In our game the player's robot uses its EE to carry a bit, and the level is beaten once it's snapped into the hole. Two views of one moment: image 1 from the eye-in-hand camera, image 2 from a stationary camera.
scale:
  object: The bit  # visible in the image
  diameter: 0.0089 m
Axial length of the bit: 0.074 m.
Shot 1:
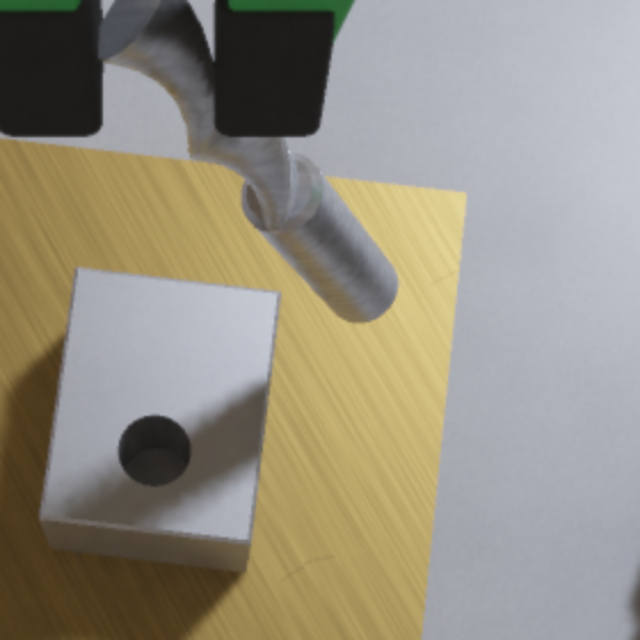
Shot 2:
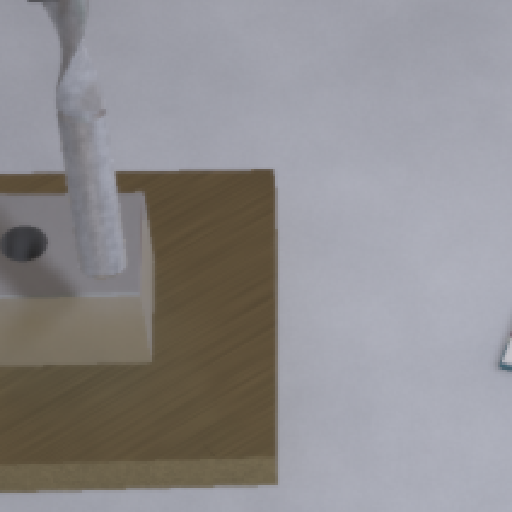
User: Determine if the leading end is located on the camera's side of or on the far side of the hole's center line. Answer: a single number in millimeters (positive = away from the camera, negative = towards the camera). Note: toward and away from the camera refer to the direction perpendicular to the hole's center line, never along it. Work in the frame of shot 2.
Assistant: -25.9

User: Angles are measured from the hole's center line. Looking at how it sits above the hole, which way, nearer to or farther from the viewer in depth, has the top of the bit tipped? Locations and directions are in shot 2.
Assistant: Away from the viewer
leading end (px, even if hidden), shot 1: (363, 289)
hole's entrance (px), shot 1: (154, 450)
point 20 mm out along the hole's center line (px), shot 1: (151, 411)
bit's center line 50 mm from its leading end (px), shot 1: (225, 126)
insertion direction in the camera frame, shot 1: [0.00, 0.19, 0.98]
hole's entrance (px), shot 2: (23, 243)
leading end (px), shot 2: (103, 269)
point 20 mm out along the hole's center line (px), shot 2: (9, 174)
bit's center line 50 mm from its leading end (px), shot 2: (68, 22)
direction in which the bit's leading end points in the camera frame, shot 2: [-0.01, 0.79, 0.62]
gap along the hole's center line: 18.5 mm
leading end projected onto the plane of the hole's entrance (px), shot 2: (114, 332)
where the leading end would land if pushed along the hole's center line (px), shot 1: (350, 334)

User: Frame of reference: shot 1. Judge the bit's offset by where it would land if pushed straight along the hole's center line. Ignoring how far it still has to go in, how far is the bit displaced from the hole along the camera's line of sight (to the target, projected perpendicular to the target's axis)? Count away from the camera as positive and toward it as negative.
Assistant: +18.5 mm

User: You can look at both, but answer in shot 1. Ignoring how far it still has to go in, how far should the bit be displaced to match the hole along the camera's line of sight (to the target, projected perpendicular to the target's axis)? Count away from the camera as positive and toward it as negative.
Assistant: -18.5 mm
